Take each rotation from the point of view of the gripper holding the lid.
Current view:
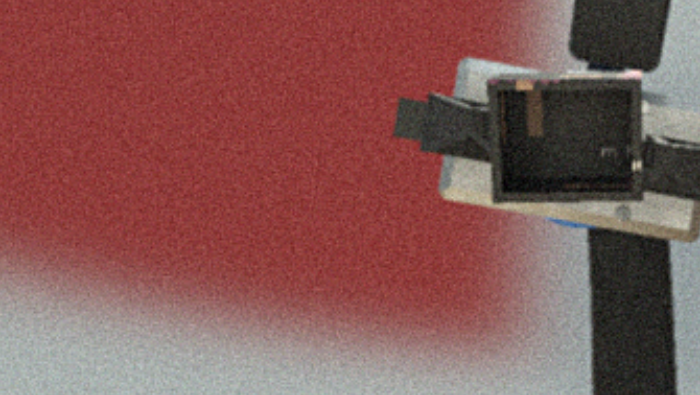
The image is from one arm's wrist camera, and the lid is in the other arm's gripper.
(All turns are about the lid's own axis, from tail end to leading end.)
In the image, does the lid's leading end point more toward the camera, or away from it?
Toward
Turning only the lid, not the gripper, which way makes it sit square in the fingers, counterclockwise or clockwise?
Counterclockwise
